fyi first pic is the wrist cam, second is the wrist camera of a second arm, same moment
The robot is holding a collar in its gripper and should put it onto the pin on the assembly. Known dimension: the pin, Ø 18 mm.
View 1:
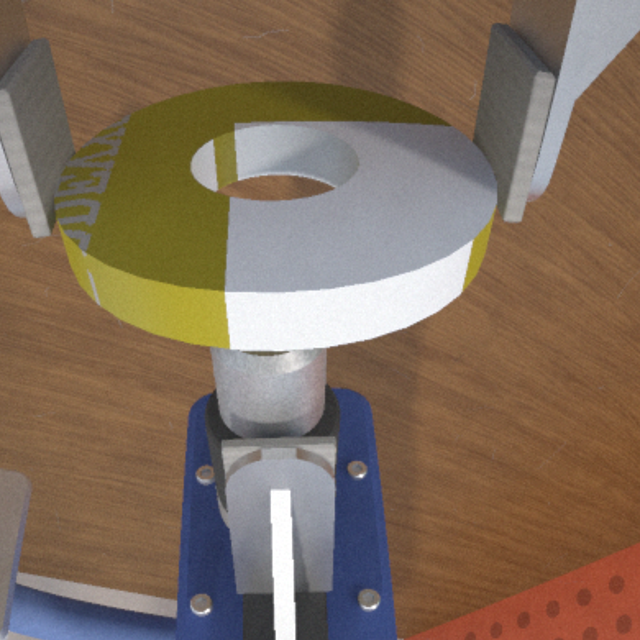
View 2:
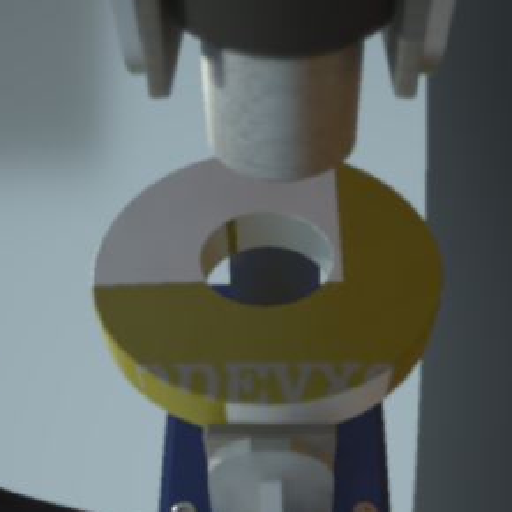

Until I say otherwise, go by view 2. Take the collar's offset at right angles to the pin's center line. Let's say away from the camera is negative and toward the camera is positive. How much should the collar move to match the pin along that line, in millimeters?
+1.9 mm
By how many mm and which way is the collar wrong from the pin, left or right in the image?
2.3 mm left
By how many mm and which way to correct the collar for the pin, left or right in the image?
2.3 mm right
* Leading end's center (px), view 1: (276, 212)
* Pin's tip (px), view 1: (267, 324)
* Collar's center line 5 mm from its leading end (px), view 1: (275, 179)
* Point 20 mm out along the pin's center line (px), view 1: (262, 214)
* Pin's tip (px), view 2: (282, 147)
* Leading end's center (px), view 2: (266, 256)
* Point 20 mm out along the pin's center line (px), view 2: (282, 256)
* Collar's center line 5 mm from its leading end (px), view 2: (267, 278)
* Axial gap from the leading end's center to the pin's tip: 21.9 mm
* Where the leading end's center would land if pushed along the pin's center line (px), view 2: (263, 138)
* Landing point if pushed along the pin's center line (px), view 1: (280, 334)
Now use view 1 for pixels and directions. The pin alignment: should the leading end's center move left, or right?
Left
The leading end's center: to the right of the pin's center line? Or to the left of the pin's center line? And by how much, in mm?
Right, 1.8 mm
